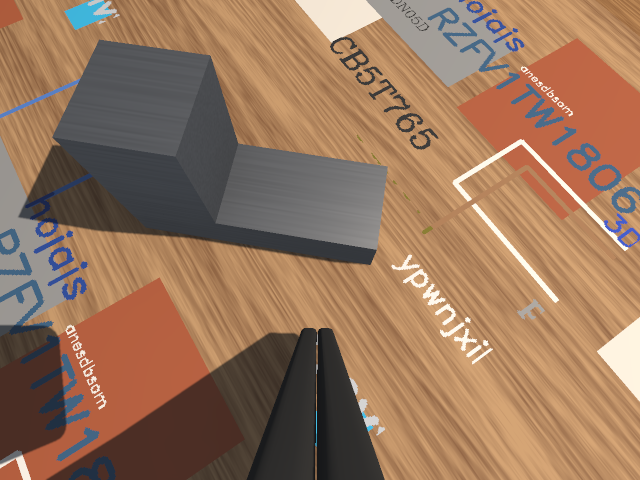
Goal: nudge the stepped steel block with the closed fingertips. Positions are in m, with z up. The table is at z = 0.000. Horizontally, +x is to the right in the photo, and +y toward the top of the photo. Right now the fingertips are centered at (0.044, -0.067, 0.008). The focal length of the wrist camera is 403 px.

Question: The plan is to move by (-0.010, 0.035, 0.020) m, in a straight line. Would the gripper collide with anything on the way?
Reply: No
